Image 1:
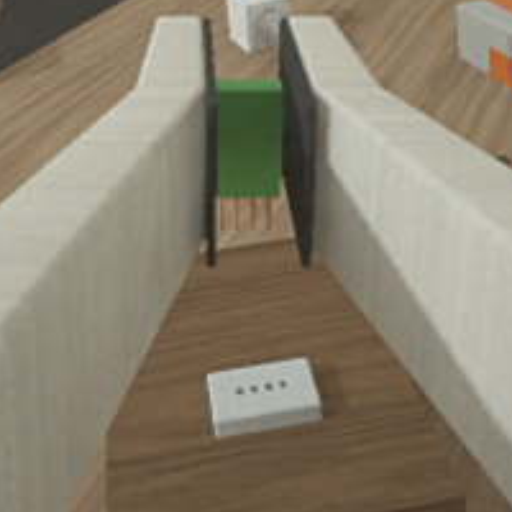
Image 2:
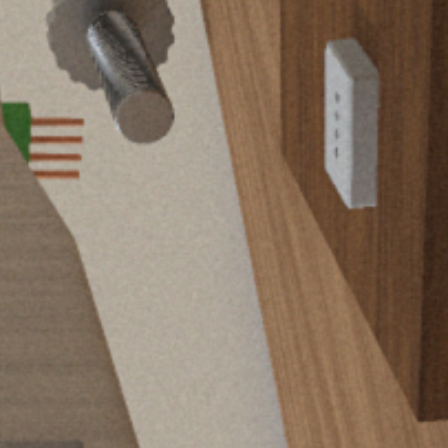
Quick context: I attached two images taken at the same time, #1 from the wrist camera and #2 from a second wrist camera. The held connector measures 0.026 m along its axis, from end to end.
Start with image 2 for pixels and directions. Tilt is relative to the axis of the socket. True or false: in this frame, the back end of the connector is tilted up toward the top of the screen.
True

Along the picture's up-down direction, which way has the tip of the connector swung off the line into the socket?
Downward

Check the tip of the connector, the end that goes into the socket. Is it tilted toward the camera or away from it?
Away from it
